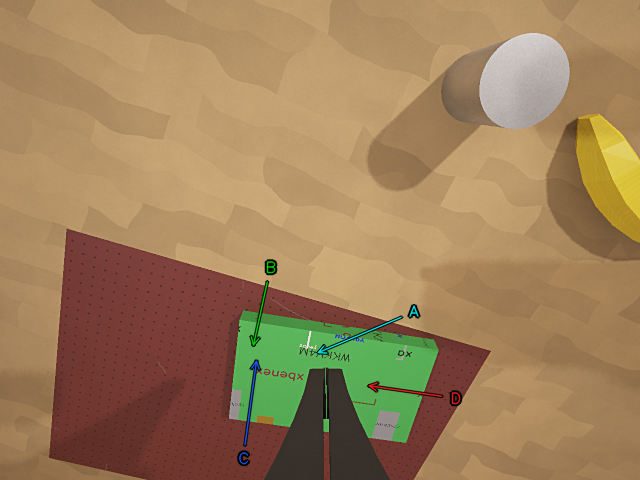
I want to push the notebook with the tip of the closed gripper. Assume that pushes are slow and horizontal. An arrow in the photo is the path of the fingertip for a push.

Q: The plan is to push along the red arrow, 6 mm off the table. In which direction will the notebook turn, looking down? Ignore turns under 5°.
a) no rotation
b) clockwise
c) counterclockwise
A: a
